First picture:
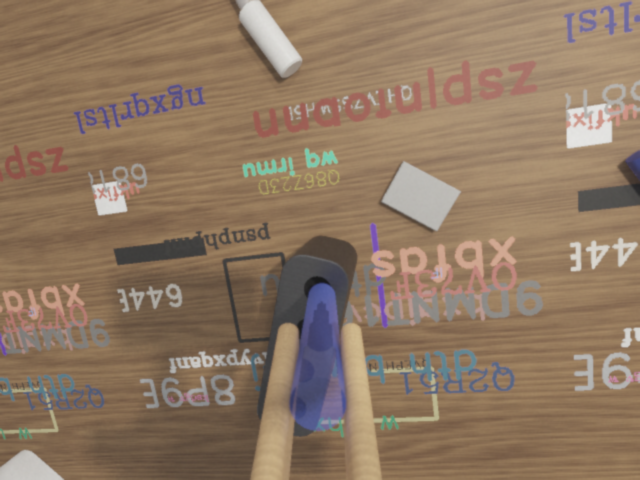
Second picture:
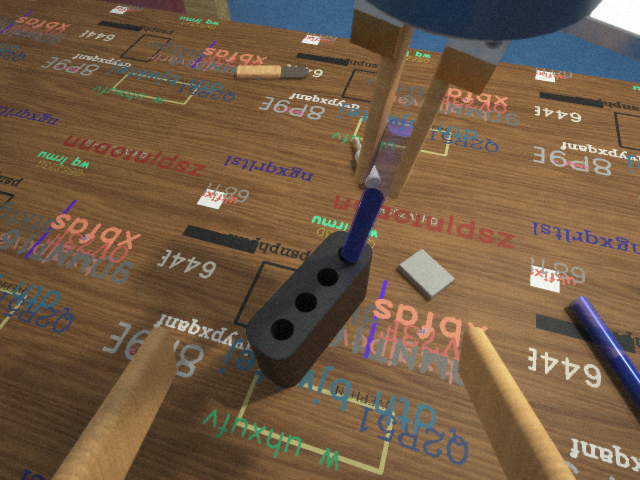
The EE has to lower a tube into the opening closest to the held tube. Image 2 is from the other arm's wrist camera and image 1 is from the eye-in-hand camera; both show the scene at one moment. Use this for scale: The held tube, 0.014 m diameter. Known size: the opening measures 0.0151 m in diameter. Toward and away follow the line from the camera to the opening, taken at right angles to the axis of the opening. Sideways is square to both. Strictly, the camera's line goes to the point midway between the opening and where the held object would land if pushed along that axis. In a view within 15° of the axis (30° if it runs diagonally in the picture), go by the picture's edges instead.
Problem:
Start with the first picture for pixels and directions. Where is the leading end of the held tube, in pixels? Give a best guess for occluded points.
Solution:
(321, 296)

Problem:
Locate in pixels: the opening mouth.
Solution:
(317, 289)

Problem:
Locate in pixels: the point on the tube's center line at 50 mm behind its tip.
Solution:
(320, 326)

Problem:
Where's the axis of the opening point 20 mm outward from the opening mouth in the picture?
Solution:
(310, 302)

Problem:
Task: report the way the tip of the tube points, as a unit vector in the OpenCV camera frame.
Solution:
[0.00, -0.12, 0.99]

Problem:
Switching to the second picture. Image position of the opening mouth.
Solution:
(347, 253)

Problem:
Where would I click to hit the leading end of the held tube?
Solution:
(350, 254)

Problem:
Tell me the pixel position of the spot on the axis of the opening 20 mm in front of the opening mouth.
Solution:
(349, 237)

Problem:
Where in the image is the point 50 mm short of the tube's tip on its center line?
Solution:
(368, 208)

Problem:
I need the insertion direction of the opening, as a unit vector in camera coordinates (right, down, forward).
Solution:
[0.01, 0.57, 0.82]

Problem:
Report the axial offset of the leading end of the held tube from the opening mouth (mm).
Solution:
3.5 mm

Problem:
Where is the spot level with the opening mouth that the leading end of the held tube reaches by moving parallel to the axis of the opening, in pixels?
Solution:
(350, 257)

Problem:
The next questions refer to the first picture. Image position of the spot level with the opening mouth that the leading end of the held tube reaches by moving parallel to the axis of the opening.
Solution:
(323, 294)

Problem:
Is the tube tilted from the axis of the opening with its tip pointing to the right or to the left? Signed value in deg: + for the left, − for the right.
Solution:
6

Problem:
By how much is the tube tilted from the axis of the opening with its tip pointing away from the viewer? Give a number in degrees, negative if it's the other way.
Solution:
9

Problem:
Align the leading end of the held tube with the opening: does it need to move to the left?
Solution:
Yes

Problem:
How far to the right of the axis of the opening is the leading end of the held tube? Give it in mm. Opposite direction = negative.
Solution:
3.6

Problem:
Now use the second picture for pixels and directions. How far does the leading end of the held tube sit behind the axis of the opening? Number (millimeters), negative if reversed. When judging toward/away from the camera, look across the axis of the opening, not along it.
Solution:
-3.1
